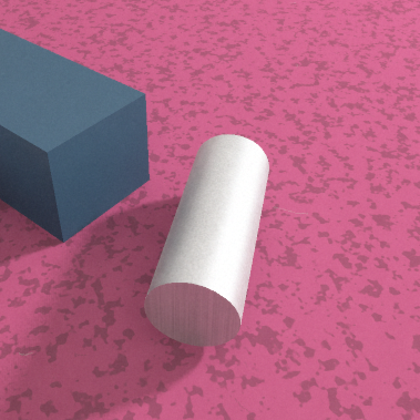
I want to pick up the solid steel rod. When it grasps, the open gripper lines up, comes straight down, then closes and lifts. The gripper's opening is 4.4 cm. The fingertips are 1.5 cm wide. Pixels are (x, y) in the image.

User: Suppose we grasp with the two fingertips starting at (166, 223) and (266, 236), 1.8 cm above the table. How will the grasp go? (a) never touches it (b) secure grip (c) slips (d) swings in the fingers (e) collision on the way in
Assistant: b
